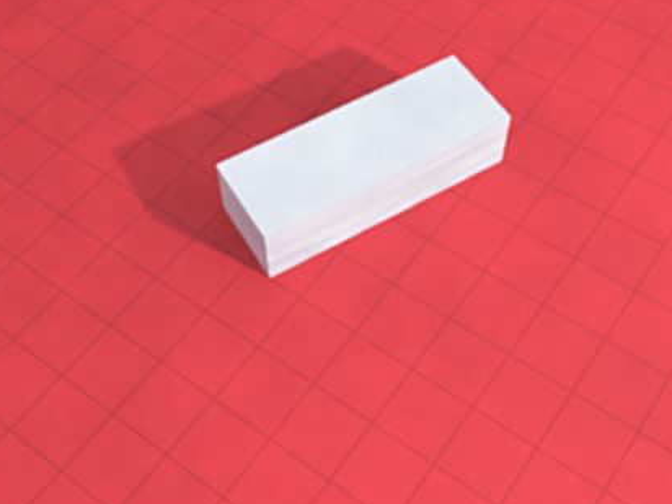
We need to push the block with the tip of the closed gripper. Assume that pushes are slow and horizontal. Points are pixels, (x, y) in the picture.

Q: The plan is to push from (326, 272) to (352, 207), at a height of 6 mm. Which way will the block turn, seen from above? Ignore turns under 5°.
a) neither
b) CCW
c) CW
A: c
